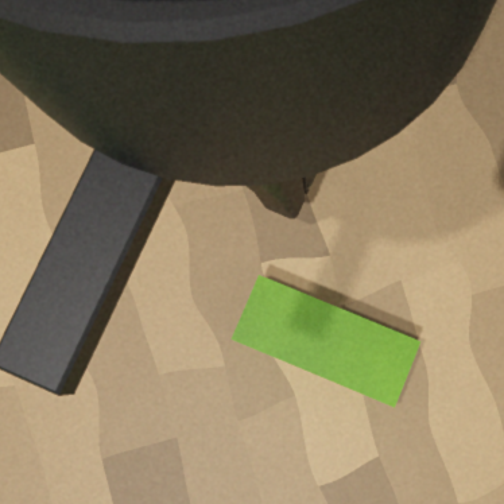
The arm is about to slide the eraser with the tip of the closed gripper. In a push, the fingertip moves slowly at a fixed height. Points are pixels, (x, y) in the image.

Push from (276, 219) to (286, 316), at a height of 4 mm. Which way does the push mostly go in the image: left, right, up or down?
down

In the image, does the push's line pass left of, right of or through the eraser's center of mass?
Left of it

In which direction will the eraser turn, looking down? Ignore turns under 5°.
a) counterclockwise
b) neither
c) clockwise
a
